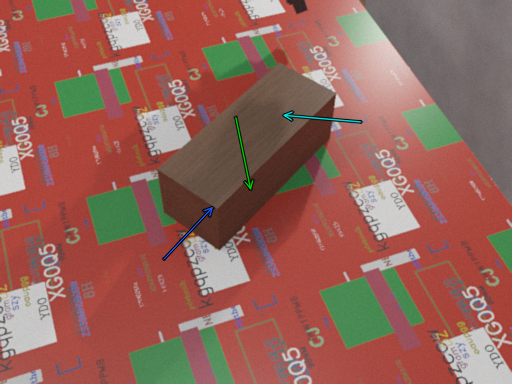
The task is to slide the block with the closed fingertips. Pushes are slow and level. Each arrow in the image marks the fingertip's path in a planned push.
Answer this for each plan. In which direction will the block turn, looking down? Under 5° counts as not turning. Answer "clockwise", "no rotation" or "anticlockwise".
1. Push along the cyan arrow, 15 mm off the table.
anticlockwise
